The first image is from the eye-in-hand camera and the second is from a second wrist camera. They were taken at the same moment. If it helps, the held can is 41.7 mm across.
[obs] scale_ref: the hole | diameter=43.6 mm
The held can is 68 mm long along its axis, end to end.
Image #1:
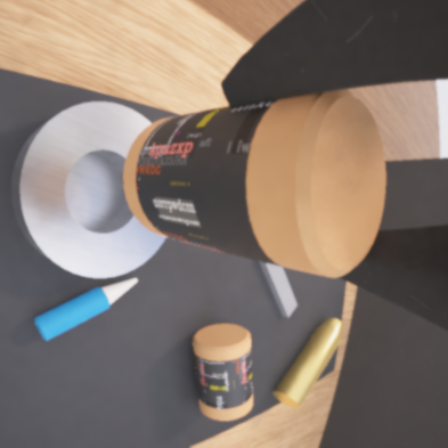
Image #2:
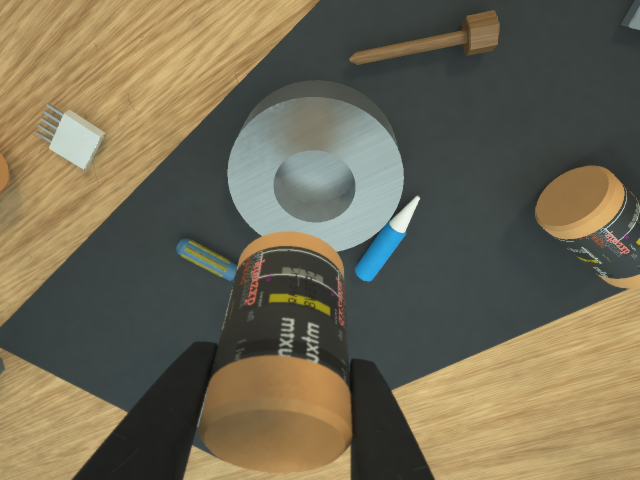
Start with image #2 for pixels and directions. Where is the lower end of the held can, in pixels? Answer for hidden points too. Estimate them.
[291, 269]
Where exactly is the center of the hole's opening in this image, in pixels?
[314, 188]
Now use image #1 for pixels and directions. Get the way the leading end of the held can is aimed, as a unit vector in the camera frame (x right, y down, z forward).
[-0.65, -0.03, 0.76]
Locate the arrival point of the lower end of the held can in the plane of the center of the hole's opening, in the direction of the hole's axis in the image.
[98, 182]
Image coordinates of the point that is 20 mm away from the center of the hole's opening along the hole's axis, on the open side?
[122, 191]
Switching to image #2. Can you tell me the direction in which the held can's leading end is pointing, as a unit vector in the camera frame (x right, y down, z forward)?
[0.02, -0.63, 0.77]
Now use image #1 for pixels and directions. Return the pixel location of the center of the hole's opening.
[104, 191]
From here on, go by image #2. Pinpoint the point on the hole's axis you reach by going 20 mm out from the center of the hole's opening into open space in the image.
[312, 208]
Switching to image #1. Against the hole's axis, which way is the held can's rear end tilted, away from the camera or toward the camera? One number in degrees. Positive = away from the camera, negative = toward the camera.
-1
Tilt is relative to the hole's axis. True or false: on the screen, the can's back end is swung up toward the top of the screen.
False
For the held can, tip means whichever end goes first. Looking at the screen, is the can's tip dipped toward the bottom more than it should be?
No
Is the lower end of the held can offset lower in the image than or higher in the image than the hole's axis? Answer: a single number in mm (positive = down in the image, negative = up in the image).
-5
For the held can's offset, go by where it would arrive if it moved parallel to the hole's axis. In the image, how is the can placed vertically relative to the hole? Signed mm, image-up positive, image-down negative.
+5 mm
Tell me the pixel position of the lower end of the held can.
[173, 177]
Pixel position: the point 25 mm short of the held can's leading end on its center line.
[222, 178]
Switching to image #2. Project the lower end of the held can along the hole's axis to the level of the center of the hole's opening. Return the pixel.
[303, 187]
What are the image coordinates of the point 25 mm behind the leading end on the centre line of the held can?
[286, 318]
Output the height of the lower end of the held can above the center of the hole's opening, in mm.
66 mm
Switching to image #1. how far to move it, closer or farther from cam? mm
farther, 3 mm
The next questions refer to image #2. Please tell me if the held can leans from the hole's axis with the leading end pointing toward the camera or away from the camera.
toward
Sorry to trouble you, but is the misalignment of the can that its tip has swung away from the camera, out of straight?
No
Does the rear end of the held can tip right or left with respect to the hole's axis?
right
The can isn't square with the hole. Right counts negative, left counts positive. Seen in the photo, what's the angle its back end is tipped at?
-2°
